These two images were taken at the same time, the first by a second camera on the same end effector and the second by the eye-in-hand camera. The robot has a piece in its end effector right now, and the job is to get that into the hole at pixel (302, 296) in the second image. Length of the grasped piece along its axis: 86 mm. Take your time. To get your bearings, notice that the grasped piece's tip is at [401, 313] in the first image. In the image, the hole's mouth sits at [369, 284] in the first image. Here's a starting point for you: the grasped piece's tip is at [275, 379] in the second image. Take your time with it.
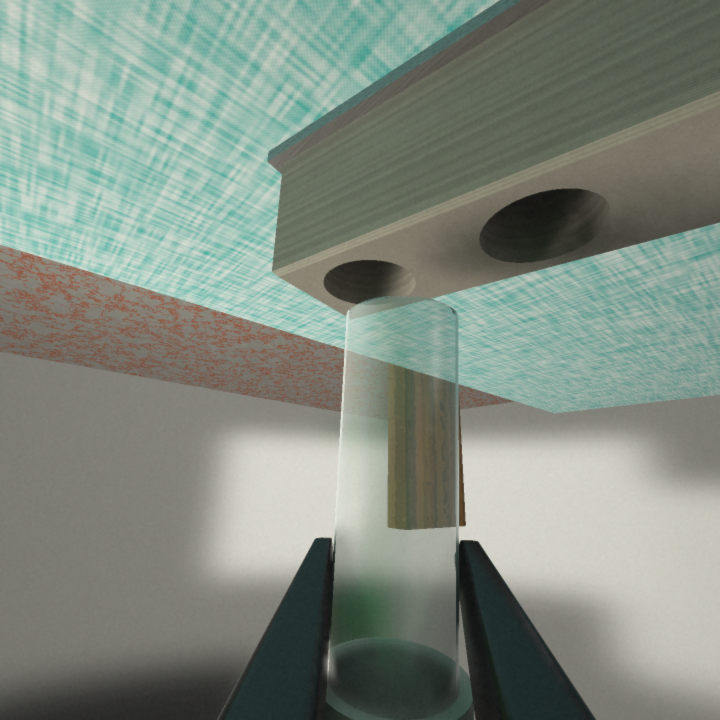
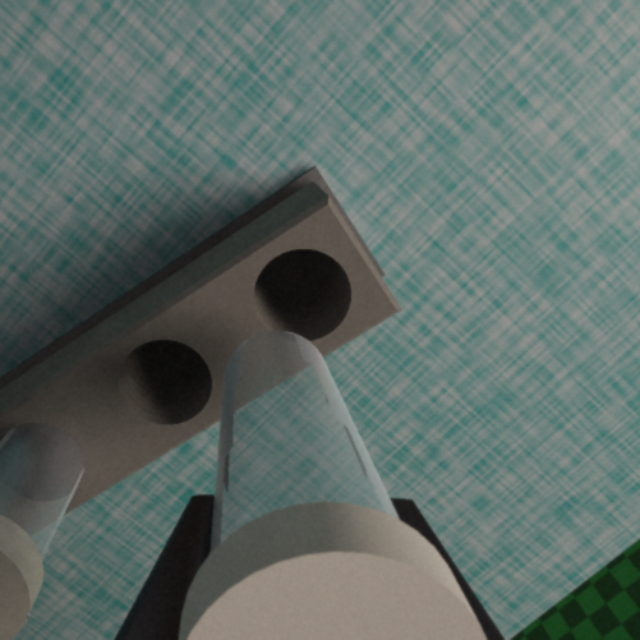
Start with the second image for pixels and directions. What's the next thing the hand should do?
Swing the piece's tail end 2° to the left and 5° away from the viewer, pivoting on its leading end. Move the piece 11 mm to the right and 15 mm toward the viewer. Then slide it straight in.

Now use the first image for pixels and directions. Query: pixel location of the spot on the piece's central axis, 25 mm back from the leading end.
[398, 416]

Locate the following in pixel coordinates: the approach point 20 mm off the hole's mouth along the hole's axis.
[368, 347]

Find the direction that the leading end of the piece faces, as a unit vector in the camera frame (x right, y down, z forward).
[0.05, -0.98, 0.20]

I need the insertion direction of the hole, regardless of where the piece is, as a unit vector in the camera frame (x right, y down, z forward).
[0.03, -0.95, 0.30]

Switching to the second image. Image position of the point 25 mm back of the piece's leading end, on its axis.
[283, 423]

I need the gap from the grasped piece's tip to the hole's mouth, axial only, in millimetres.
17

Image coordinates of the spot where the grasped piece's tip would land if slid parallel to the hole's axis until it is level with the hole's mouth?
[273, 352]

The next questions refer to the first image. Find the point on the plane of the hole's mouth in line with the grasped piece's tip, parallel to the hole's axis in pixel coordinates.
[401, 253]

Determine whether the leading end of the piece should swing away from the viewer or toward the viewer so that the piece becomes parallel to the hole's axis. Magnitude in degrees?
6° away

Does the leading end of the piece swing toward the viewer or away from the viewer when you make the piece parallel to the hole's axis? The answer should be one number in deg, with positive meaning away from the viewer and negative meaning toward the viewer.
6
